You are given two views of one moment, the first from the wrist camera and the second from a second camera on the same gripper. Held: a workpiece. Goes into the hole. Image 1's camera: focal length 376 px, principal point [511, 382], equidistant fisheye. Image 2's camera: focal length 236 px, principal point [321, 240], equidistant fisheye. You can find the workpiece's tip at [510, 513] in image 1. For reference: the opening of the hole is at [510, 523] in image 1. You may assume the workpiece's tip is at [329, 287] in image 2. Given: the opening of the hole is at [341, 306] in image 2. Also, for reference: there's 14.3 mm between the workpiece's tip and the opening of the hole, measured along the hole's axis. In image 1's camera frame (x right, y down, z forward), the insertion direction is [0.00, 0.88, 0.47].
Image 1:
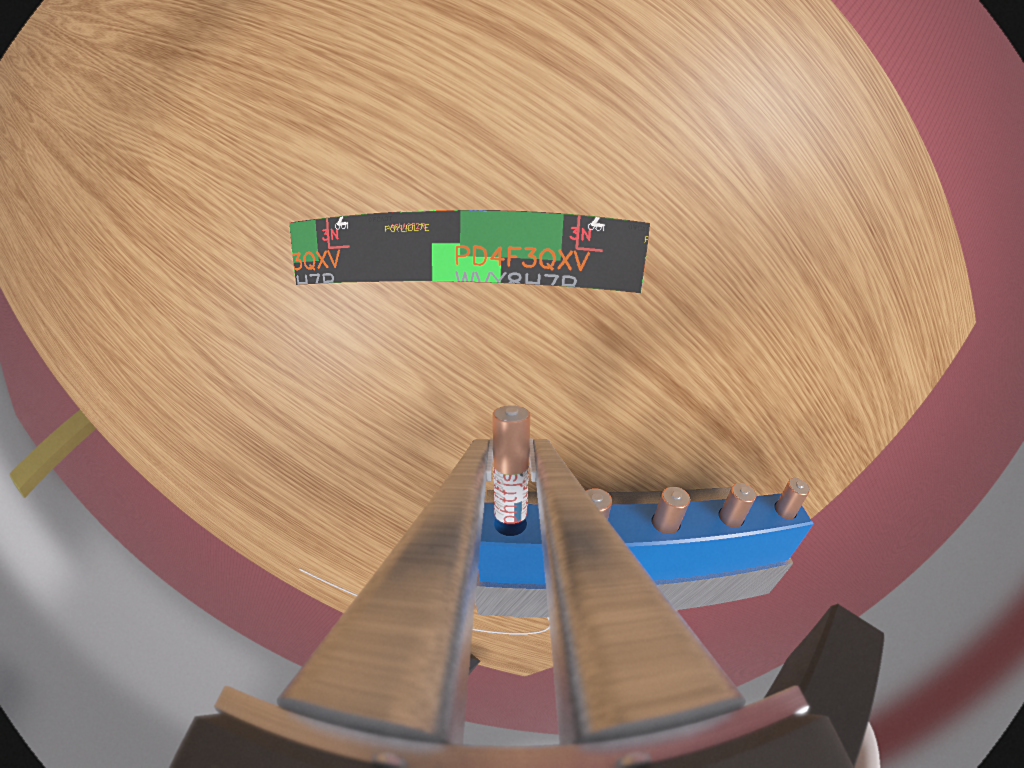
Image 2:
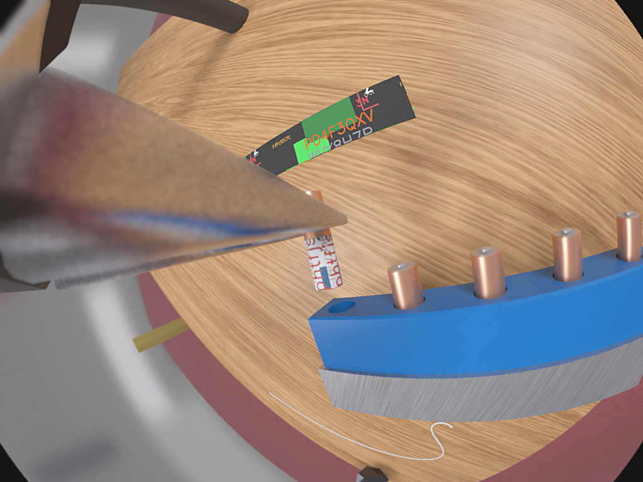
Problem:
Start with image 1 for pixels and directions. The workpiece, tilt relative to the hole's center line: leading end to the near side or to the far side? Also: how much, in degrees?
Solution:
Near side, 6 degrees
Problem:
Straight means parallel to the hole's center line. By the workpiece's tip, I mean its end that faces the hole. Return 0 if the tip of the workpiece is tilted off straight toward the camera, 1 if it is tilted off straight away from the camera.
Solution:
0
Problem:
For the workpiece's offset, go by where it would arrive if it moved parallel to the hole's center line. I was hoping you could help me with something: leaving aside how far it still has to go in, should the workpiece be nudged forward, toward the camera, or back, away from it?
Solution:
back
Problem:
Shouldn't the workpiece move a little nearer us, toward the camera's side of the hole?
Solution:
No
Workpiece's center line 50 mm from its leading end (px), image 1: [511, 413]
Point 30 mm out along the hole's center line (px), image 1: [510, 478]
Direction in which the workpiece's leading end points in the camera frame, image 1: [-0.01, 0.93, 0.38]
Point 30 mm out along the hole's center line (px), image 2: [326, 255]
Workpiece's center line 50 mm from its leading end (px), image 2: [307, 194]
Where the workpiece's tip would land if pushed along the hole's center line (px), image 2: [337, 311]
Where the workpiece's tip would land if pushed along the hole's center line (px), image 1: [510, 533]
